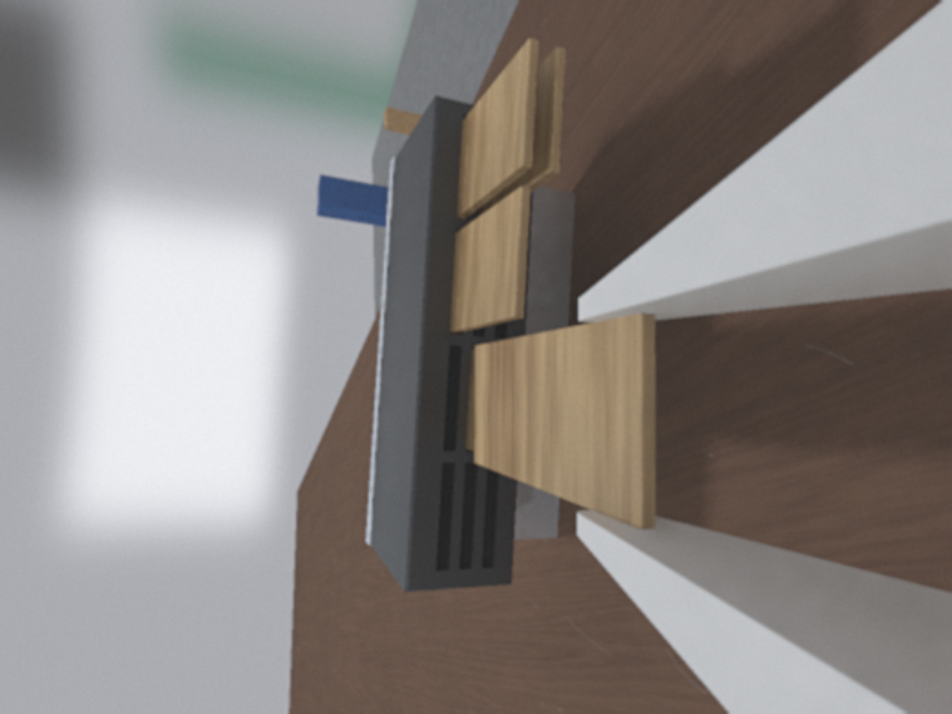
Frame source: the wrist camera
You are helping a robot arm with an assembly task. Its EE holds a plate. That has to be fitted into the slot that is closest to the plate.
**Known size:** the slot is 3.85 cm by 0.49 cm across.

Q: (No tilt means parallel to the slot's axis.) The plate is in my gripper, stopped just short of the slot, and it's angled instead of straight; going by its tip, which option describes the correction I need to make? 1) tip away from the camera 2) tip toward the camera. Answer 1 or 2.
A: 2

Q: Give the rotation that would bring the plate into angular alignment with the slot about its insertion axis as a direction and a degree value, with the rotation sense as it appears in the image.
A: clockwise 3 deg

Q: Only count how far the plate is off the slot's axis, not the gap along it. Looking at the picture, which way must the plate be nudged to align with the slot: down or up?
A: Up

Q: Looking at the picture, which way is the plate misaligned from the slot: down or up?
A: Down
